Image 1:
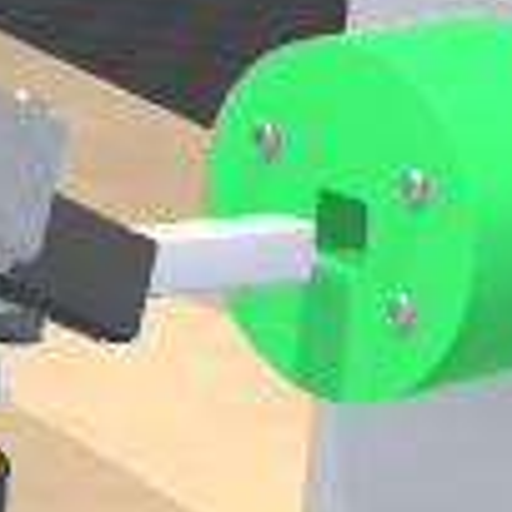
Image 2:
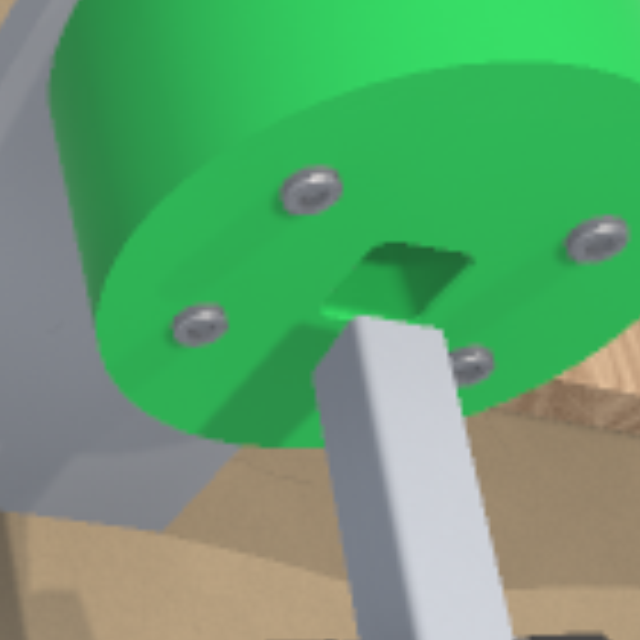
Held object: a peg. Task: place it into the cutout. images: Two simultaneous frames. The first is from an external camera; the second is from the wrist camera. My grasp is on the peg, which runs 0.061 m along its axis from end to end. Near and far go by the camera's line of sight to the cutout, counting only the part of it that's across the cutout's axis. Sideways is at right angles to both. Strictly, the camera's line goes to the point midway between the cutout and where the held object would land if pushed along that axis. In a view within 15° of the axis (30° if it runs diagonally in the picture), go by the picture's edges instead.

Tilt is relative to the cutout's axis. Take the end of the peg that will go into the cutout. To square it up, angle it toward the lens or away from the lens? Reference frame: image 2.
Toward the lens
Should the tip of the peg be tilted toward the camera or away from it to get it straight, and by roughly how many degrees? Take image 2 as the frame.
Toward the camera, 7°
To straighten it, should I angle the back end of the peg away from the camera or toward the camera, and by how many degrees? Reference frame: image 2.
Away from the camera, 7 degrees
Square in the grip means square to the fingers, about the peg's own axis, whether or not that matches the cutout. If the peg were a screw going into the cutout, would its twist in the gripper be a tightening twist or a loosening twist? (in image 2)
It would be a tightening twist of 12 degrees.
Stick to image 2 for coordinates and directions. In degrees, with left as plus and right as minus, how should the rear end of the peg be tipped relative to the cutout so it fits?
-3°
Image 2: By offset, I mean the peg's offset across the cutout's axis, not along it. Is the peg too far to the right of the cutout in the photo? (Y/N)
N
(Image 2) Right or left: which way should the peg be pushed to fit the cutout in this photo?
It should be pushed to the right.
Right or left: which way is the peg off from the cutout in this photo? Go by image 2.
It's off to the left.
